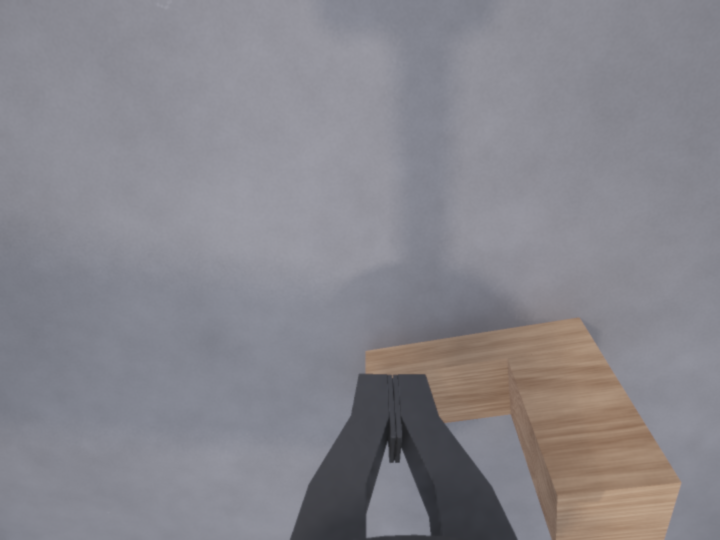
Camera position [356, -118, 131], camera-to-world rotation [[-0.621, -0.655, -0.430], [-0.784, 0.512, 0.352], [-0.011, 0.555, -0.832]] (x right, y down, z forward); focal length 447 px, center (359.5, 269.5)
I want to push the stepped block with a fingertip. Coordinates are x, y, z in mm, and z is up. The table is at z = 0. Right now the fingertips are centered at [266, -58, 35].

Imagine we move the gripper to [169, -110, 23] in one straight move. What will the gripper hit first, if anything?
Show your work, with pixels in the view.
Path of the gripper's tip: [391, 387] to [645, 443]
Height above the table: 35 mm to 23 mm
After 25 mm, a finger hits the stepped block at [558, 495].
Answer: The stepped block
